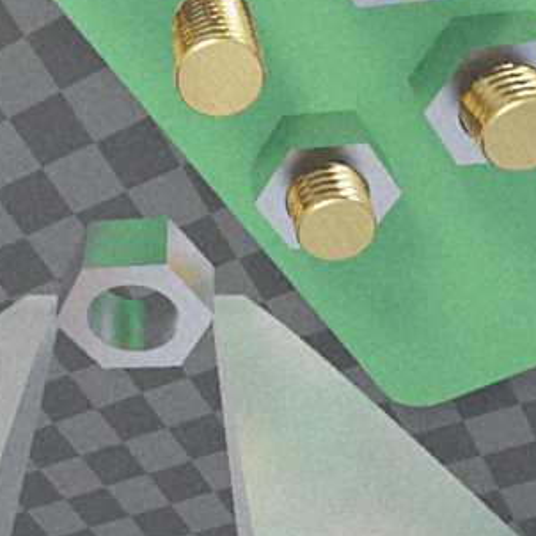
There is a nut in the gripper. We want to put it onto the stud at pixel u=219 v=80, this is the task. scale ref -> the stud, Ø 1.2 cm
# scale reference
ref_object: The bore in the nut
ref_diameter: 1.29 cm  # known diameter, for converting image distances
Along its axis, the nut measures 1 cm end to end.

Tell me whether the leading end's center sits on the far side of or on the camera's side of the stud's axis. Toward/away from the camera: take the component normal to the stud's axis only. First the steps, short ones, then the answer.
Leading end at (137, 269), stud at (219, 80)
Gap along the axis ≈ 4.8 mm
Pushed straight on, it lands at (137, 248)
Its miss has a component of 164.2 px away from the camera
Scale that way ≈ 5.84 px/mm
Offset = 164.2 / 5.84 = 28.1 mm
Answer: far side
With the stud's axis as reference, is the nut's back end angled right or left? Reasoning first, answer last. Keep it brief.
Leading end at (137, 269)
10 mm back along its center line: (133, 318)
If it were straight, that would be at (135, 317)
The difference has a component of 2.7 px left
At about 7.29 px/mm, that's 2.7 / 7.29 = 0.4 mm
Its back end leans asin(0.4 / 10) = 2° that way, so its leading end points right
Answer: left
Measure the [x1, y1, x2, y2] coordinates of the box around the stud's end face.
[175, 39, 264, 117]
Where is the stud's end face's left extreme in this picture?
(175, 82)
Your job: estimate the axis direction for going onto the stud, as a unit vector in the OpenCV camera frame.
[0.06, -0.58, 0.81]
